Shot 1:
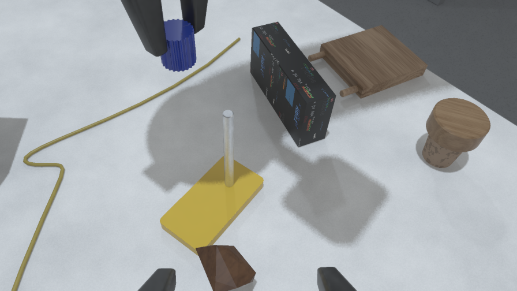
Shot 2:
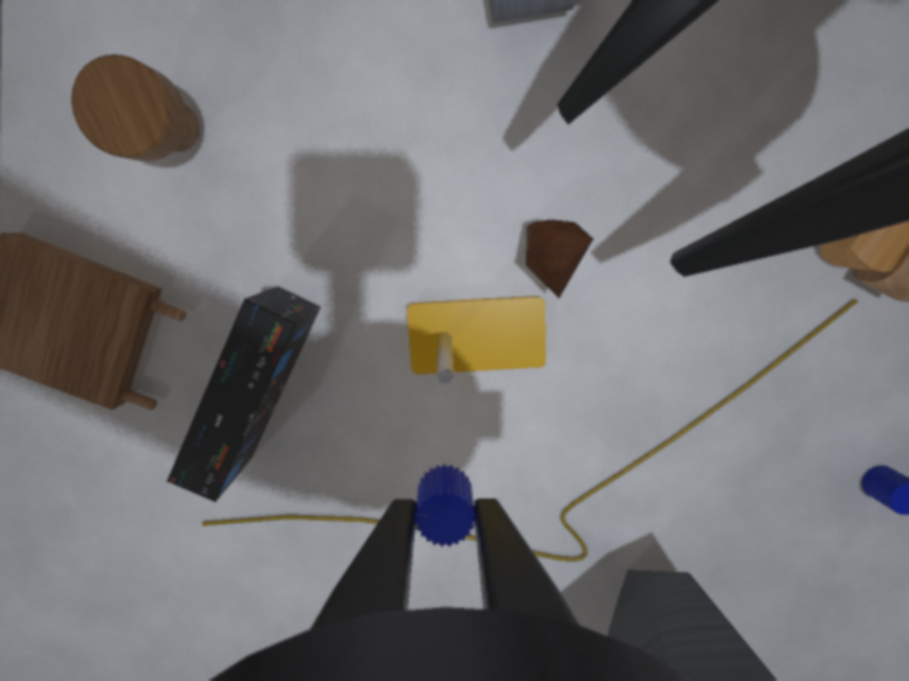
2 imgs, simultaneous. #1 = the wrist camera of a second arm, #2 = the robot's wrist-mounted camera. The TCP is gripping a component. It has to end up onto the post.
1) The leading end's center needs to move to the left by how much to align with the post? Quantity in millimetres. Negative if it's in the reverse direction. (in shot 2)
-0.3
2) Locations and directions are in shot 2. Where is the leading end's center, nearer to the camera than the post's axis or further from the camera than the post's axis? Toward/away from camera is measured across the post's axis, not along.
Further
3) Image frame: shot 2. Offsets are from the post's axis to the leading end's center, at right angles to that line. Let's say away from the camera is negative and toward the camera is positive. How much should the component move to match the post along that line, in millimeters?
+32.4 mm
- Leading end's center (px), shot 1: (179, 60)
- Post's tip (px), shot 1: (228, 113)
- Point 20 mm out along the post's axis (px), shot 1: (227, 83)
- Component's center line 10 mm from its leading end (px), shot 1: (176, 43)
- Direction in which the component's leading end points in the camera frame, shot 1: [-0.04, 0.63, 0.78]
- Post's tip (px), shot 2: (445, 376)
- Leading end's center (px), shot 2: (445, 489)
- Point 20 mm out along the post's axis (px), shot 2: (445, 395)
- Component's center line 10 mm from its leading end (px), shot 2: (445, 505)
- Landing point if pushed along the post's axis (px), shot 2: (444, 467)
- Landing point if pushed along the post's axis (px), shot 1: (182, 83)
